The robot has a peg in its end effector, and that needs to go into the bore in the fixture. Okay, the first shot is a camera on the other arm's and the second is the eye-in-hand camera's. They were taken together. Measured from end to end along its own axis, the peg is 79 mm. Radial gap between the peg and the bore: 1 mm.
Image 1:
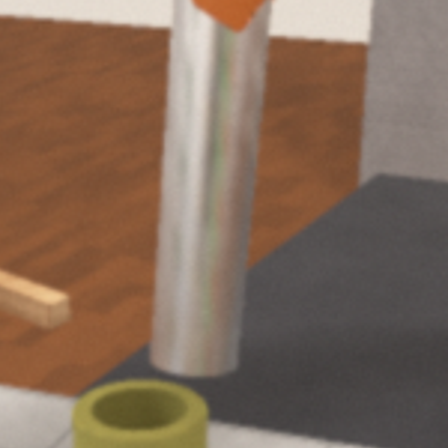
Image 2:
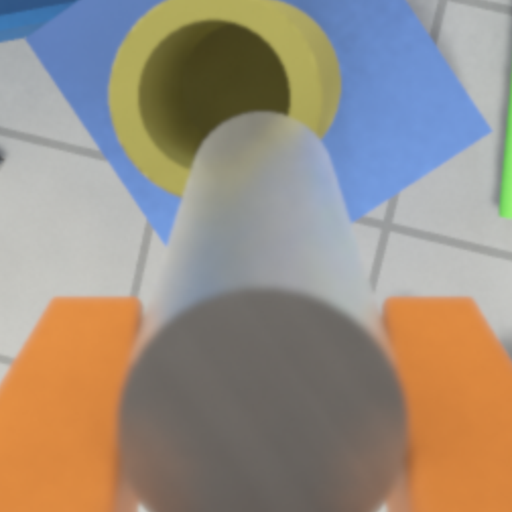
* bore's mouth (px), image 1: (139, 408)
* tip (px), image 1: (193, 362)
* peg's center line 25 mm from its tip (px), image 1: (204, 227)
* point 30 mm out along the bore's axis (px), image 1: (134, 253)
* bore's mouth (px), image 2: (213, 97)
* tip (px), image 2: (262, 183)
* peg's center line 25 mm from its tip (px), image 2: (262, 228)
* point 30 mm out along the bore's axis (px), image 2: (167, 112)
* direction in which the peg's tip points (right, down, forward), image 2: [0.00, -0.19, 0.98]
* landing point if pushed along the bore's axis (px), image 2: (269, 176)
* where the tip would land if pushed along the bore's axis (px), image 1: (193, 396)
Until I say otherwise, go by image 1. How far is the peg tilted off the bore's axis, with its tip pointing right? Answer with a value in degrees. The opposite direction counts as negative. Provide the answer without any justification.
-4.7
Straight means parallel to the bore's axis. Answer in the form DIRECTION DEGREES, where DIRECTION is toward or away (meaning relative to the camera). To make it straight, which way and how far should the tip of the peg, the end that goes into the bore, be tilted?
away 5.8
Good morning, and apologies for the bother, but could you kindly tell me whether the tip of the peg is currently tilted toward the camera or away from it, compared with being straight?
Toward
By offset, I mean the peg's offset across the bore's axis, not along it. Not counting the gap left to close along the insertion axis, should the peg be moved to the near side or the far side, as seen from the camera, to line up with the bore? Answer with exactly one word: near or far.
near
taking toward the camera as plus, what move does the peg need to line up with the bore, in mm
+5 mm
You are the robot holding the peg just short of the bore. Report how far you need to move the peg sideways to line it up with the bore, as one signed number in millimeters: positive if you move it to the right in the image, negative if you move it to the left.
-10 mm
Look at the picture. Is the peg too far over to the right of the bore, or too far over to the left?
right
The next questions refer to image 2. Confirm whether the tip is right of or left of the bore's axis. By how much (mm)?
7 mm right
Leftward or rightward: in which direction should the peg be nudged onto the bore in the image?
Leftward
